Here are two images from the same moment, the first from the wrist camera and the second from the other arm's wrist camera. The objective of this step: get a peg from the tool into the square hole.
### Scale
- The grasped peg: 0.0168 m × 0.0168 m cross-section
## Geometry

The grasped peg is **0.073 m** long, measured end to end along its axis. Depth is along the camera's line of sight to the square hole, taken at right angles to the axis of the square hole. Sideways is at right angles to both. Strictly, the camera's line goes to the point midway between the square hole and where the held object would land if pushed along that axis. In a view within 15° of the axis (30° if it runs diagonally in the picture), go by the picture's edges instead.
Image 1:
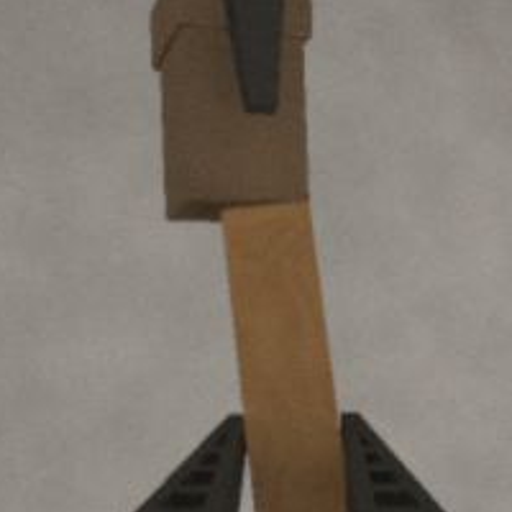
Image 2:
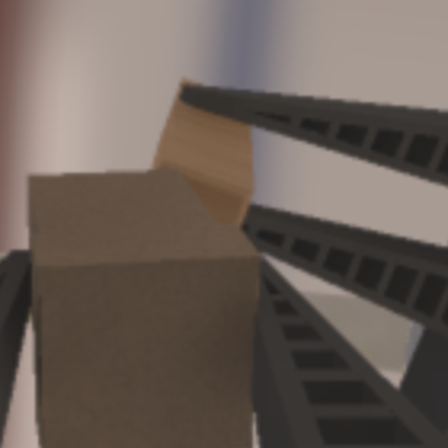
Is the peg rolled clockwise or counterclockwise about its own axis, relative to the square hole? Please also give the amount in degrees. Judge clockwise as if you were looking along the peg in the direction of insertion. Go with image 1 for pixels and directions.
counterclockwise, 18.8°
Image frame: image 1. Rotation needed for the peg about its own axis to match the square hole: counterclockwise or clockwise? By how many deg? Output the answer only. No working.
clockwise, 18.8°
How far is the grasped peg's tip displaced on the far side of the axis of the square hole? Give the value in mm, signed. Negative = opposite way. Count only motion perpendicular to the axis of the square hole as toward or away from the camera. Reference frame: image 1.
-15
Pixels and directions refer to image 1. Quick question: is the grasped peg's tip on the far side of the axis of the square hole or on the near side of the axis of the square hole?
near side
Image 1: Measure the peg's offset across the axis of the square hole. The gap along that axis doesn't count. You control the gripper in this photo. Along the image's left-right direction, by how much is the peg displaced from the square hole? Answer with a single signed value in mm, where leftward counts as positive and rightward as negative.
-6 mm
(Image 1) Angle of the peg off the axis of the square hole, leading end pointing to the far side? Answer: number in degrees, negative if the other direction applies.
13.3
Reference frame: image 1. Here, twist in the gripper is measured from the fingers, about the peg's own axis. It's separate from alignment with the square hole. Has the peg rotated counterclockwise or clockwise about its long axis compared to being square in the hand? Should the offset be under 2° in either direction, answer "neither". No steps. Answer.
neither
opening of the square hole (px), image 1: (234, 212)
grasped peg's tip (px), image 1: (266, 219)
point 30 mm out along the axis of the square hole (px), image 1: (239, 352)
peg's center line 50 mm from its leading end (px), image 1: (297, 469)
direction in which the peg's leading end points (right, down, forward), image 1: [-0.13, -0.97, 0.22]
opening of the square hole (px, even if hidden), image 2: (103, 243)
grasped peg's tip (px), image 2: (191, 220)
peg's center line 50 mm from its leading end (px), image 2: (200, 146)
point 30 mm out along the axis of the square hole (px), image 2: (83, 192)
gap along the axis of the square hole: 4 mm
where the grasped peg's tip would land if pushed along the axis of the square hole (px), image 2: (196, 228)
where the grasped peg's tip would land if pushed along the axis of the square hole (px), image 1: (265, 198)
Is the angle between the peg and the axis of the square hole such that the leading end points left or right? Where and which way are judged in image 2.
left
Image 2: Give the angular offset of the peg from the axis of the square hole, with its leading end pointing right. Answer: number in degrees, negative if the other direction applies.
-12.7
